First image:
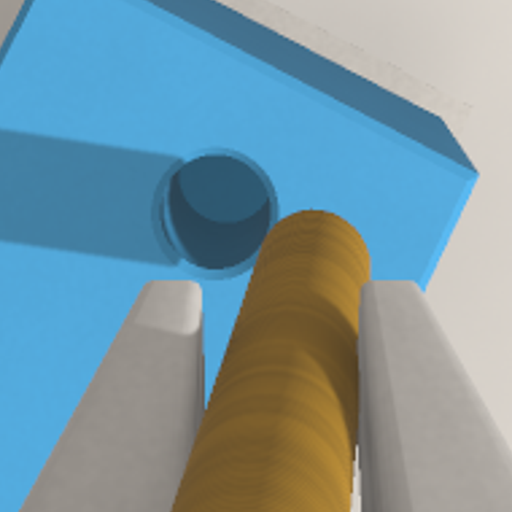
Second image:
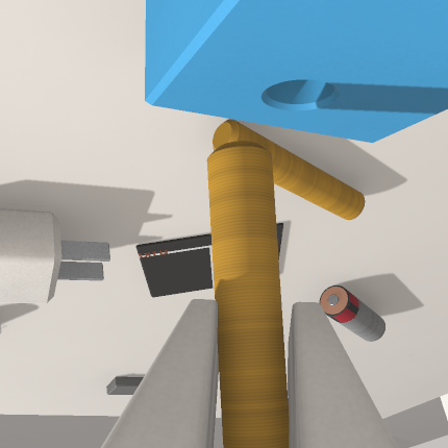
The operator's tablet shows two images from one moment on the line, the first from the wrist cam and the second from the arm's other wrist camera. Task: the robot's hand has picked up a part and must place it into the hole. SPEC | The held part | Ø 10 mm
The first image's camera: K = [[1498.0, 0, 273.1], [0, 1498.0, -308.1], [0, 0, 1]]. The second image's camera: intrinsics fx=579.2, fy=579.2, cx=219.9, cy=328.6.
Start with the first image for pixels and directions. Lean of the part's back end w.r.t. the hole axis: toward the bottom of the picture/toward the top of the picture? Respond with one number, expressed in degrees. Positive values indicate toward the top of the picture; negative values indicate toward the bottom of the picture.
-3.9
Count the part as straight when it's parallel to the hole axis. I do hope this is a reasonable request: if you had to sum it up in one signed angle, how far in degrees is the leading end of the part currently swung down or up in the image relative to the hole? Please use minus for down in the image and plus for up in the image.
+3.9°
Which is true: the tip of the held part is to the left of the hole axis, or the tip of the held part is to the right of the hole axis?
right
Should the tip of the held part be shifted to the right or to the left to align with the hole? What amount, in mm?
left, 9.4 mm
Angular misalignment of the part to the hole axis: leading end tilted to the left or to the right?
right
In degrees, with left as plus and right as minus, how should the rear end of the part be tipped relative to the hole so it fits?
-4.2°
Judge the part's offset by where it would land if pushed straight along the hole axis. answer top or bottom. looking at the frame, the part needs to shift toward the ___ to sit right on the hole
top
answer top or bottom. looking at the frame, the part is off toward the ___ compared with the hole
bottom
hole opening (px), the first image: [215, 213]
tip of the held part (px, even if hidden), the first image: [315, 262]
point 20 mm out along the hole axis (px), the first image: [201, 262]
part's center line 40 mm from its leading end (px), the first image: [274, 456]
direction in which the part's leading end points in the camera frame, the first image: [0.09, 0.08, 0.99]
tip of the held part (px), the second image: [238, 150]
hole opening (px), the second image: [300, 96]
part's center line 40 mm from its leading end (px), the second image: [254, 411]
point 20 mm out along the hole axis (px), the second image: [298, 223]
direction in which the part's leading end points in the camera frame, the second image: [-0.06, -1.00, 0.07]
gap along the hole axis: 9.2 mm
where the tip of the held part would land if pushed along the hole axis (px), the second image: [239, 90]
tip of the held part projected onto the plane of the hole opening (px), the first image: [314, 240]
